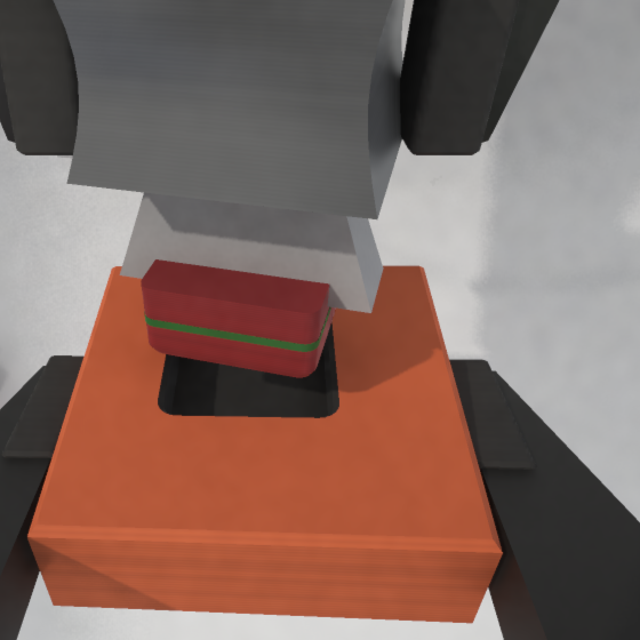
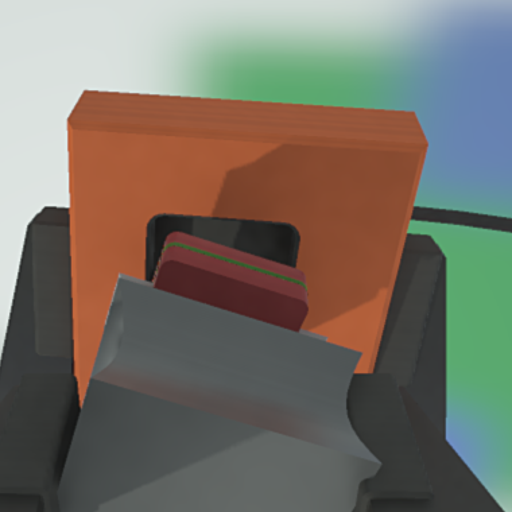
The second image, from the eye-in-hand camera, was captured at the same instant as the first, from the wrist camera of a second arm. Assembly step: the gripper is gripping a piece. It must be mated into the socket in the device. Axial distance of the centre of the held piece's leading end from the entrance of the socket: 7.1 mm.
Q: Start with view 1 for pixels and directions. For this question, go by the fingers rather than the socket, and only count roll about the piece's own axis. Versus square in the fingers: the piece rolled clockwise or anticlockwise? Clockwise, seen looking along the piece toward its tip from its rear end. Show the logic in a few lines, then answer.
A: Across its tip, its midline runs from [178, 305] to [326, 329]
Square in the fingers, that would run from [173, 319] to [327, 314]
So it's rolled about 18° clockwise
Answer: clockwise

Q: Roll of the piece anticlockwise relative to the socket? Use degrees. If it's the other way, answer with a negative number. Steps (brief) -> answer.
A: Across its tip, its midline runs from [178, 305] to [326, 329]
Matched to the socket, that would run from [174, 316] to [327, 317]
So it's rolled about 14° clockwise
Answer: -14
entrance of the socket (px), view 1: [249, 357]
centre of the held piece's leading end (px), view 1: [250, 317]
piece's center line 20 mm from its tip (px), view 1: [250, 177]
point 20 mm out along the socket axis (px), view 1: [248, 232]
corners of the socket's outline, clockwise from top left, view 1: [178, 310], [326, 310], [334, 414], [160, 411]
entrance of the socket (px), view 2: [217, 287]
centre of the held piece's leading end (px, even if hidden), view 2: [216, 308]
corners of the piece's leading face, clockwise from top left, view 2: [172, 229], [304, 271], [255, 378], [135, 342]
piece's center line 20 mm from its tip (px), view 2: [210, 381]
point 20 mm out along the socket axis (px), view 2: [211, 353]
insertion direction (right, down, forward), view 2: [0.11, -0.63, 0.77]
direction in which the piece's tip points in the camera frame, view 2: [0.11, -0.63, 0.77]
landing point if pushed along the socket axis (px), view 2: [218, 287]
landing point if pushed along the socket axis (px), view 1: [250, 357]

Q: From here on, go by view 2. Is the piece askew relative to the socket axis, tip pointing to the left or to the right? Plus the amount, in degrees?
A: 0°
